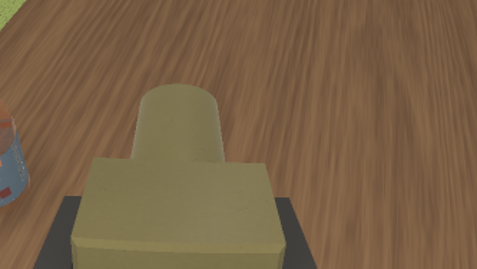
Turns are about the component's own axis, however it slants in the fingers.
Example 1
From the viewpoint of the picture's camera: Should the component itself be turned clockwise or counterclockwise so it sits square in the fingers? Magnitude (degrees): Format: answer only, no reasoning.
Counterclockwise, 2 deg
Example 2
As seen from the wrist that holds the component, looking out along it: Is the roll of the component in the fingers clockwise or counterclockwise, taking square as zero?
Clockwise
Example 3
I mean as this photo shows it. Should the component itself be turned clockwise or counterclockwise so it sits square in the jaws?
Counterclockwise
